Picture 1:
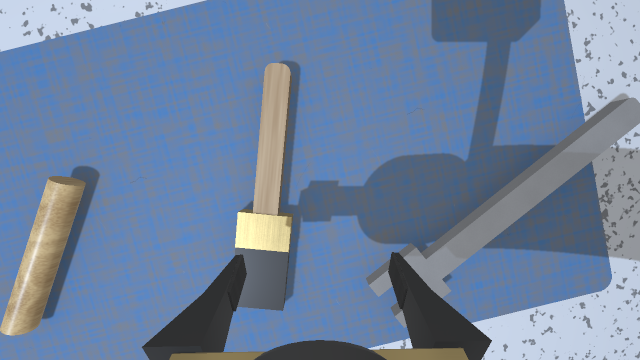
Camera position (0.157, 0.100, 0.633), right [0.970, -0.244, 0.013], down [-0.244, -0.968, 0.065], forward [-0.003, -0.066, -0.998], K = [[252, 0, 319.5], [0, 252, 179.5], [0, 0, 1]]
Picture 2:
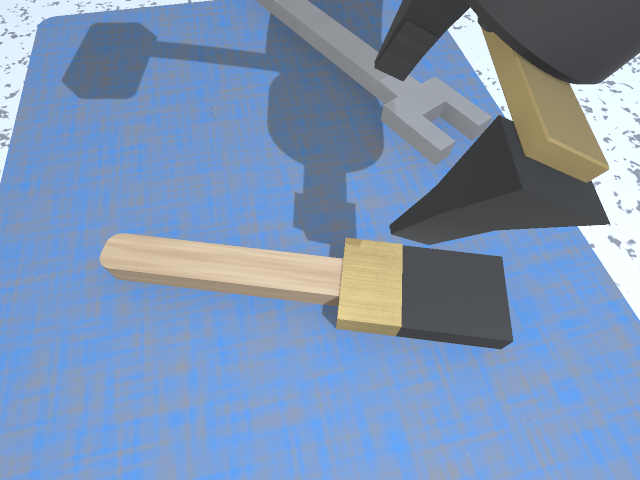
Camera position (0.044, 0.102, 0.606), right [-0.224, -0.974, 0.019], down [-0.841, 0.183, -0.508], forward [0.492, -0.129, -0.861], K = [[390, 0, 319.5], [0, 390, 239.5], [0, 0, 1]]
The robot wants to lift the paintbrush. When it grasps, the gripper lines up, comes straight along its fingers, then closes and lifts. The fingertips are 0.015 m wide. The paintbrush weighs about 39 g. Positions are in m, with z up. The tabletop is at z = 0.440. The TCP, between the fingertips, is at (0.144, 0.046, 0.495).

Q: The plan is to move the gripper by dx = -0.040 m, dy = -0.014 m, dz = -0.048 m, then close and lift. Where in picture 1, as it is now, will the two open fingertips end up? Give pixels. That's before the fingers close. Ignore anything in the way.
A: (216, 268) and (324, 267)

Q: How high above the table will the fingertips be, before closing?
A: 0.007 m

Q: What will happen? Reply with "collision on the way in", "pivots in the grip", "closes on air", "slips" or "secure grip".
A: secure grip

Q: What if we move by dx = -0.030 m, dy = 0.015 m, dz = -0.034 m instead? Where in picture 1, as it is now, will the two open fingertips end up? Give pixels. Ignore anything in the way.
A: (211, 234) and (328, 233)

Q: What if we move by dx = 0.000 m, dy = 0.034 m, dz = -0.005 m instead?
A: (231, 203) and (373, 201)

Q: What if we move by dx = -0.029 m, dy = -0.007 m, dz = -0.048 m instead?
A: (228, 256) and (336, 255)

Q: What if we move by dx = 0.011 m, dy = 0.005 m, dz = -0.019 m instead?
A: (269, 239) and (396, 238)

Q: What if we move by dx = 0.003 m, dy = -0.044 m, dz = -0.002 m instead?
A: (271, 332) and (411, 330)
